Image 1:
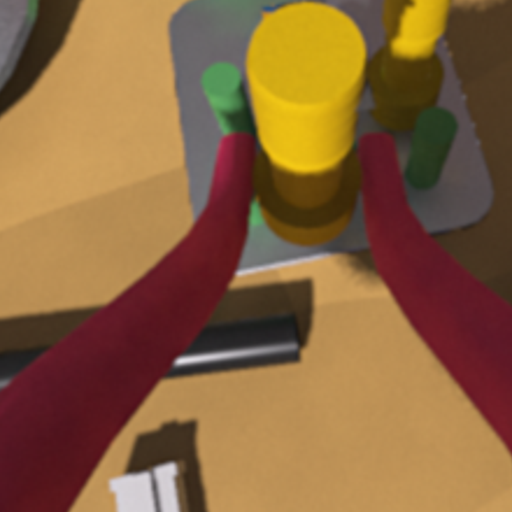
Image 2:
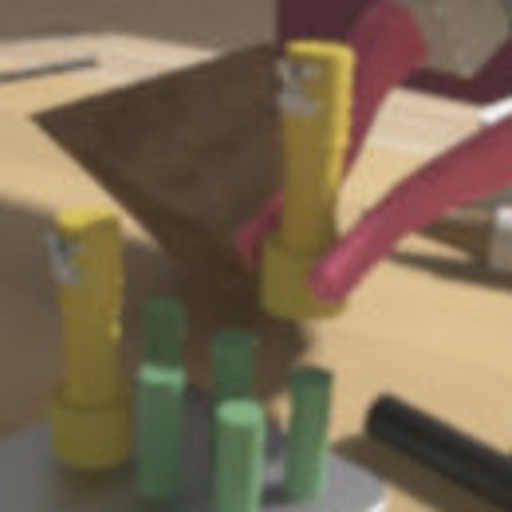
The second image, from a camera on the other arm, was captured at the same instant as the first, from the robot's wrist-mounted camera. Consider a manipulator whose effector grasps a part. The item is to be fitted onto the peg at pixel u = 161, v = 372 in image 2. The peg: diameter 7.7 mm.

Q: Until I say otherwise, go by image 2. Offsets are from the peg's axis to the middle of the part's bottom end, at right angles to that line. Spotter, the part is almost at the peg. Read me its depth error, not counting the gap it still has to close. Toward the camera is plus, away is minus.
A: -17.9 mm

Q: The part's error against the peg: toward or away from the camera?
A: Away

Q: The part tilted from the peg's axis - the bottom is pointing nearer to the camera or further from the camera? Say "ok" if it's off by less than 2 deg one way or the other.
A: Nearer

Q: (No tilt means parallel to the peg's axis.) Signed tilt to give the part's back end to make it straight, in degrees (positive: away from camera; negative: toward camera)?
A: -4.5°

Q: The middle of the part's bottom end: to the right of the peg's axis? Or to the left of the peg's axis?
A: Right
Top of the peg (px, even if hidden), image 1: (315, 59)
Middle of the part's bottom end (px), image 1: (307, 199)
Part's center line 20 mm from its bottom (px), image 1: (307, 157)
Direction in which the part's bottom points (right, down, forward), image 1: [0.01, 0.32, 0.95]
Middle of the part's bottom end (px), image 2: (304, 305)
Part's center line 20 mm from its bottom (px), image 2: (310, 202)
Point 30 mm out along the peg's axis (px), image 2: (164, 212)
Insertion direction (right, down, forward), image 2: [-0.01, 0.87, 0.50]
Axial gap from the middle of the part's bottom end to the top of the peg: 6.0 mm
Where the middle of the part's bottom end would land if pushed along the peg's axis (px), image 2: (302, 333)
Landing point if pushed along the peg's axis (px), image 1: (309, 210)

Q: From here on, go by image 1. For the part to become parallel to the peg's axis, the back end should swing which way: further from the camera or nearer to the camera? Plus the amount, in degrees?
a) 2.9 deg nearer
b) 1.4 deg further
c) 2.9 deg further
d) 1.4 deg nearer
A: c

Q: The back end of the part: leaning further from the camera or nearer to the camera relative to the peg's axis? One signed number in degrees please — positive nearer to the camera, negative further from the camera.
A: 2.9
